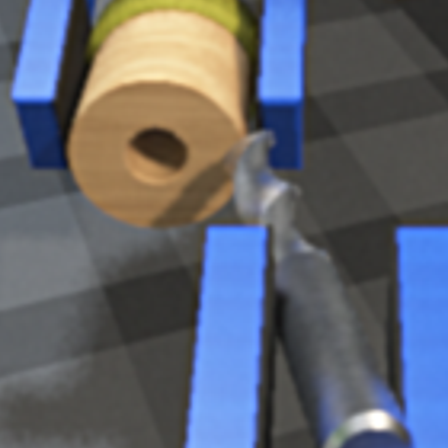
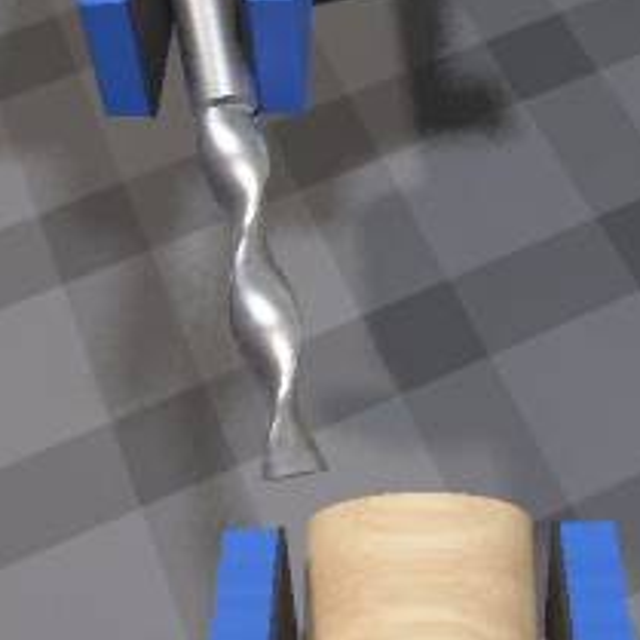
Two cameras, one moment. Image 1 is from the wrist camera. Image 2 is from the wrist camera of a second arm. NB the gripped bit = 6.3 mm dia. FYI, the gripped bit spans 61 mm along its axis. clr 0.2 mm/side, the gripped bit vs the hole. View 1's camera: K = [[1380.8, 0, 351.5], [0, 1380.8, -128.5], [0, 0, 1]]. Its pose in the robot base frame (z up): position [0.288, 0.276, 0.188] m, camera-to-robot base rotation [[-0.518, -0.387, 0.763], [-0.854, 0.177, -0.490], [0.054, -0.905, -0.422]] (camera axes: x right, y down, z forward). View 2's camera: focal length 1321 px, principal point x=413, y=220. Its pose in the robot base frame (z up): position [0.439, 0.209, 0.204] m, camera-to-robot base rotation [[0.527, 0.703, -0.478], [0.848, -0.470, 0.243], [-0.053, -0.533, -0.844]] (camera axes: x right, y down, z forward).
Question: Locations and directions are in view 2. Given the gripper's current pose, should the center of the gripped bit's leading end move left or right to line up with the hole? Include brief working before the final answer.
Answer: Leading end at x=295, y=475, hole at x=418, y=526
Gap along the axis ≈ 3.8 mm
Pushed straight in, it lands at x=294, y=518
Its miss has a component of 124.1 px left
Scale that way ≈ 11.78 px/mm
Offset = 124.1 / 11.78 = 10.5 mm
Answer: Right

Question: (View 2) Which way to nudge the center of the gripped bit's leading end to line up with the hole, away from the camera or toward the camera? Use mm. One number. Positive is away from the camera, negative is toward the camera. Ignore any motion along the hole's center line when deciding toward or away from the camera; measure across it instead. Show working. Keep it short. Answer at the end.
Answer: View 2: leading end at x=295, y=475, hole at x=418, y=526
View 1: leading end at x=248, y=149, hole at x=156, y=155
Let g be the gap along the axis, d the offset away from view 2's camera, and s the offset to the right in view 2
s ≈ -10.5 mm
In view 2 it looks 4.5 mm out along the axis: 0.96 g - 0.27 d - 0.01 s = 4.5
In view 1 it looks -2.4 mm out along the axis: 0.56 g + 0.8 d + 0.22 s = -2.4
Solving: g = 3.8 mm, d = -2.8 mm
Answer: +2.8

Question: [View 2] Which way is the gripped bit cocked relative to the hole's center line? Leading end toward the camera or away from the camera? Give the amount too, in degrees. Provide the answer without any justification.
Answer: Away, 13 degrees
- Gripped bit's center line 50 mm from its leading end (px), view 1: x=338, y=381
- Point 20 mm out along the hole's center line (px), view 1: x=131, y=270
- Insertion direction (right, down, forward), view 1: [-0.01, -0.37, 0.93]
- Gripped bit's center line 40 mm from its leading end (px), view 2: x=214, y=49
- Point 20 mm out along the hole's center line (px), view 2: x=414, y=315
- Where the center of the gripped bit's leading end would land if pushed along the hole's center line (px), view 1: x=250, y=130

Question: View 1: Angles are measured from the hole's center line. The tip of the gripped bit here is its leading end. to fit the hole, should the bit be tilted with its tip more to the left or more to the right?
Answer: right

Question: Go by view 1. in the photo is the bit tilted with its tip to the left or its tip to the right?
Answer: left

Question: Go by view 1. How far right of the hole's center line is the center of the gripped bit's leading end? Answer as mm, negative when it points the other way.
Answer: +9.7

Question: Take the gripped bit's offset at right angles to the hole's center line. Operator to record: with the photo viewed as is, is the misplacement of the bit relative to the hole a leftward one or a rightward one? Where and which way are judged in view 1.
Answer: Rightward

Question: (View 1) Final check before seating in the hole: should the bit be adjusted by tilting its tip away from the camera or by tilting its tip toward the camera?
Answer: It should be adjusted by tilting its tip 15° toward the camera.

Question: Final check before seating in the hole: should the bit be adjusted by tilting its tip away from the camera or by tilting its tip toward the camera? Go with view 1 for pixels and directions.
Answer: It should be adjusted by tilting its tip 15° toward the camera.
